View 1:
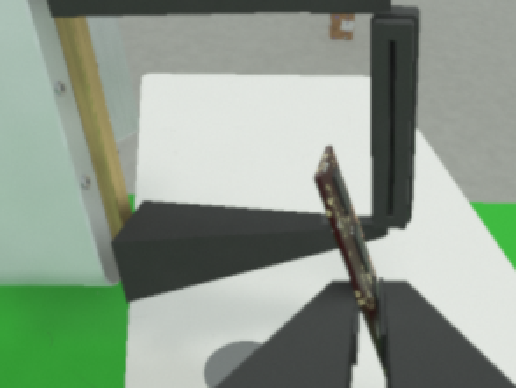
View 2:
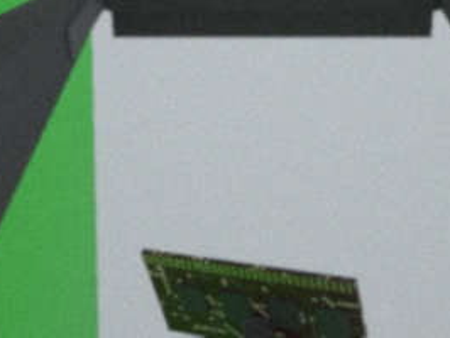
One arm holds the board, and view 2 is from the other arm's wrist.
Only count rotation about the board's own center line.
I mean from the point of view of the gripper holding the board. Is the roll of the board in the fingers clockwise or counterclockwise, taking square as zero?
Counterclockwise
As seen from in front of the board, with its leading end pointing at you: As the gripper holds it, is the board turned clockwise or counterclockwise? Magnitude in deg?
Clockwise, 18°
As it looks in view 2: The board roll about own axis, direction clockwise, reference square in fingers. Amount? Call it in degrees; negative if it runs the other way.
18
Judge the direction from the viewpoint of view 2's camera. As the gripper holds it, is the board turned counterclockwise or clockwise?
Clockwise
